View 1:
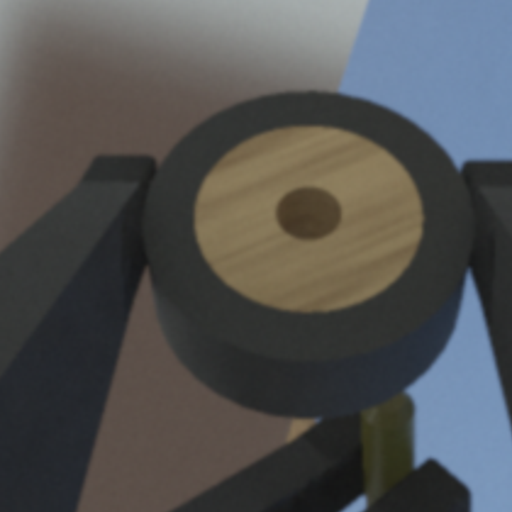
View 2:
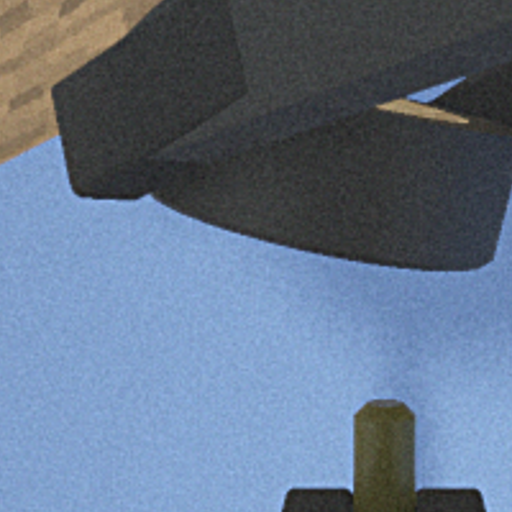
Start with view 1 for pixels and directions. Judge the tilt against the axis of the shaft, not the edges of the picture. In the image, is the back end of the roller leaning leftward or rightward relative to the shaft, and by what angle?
Rightward, 3°
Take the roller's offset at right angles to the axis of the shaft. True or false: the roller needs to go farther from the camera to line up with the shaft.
False
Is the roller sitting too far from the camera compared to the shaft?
Yes
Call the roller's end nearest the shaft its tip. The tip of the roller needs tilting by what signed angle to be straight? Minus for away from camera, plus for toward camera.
+13°
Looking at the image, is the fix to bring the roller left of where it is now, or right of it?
The fix is to bring it right.
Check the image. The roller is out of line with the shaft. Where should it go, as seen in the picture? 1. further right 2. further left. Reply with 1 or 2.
1
